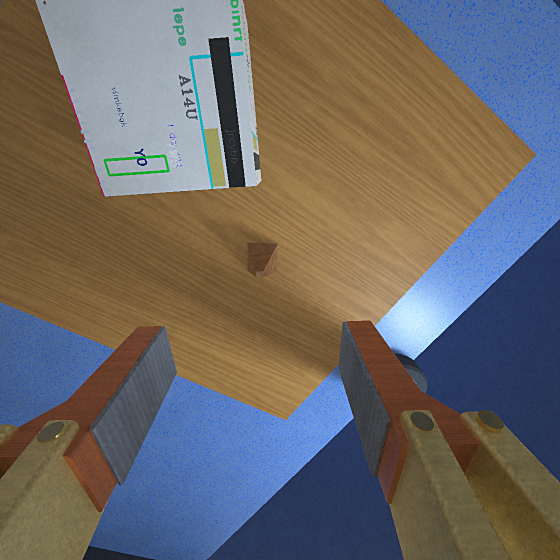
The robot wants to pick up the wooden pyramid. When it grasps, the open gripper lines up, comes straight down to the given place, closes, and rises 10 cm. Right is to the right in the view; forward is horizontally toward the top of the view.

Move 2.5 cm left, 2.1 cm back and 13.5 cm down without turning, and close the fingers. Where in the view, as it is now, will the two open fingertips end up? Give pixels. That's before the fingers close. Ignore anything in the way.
(204, 270) and (277, 268)

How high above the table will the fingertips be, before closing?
3.1 cm

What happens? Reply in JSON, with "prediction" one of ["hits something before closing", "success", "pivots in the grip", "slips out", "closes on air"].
{"prediction": "success"}

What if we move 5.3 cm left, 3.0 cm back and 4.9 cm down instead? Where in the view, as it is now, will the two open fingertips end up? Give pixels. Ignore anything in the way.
(126, 335) and (233, 332)

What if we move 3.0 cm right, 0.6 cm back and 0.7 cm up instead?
(246, 374) and (421, 369)

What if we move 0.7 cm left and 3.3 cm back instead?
(169, 406) and (317, 402)

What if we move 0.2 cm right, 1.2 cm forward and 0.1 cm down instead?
(173, 322) and (348, 317)

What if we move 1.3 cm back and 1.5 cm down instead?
(188, 350) and (330, 347)

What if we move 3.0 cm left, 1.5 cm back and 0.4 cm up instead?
(101, 386) and (266, 381)

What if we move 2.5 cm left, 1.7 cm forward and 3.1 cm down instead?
(139, 280) and (278, 276)

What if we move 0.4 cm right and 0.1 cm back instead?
(181, 353) and (349, 348)
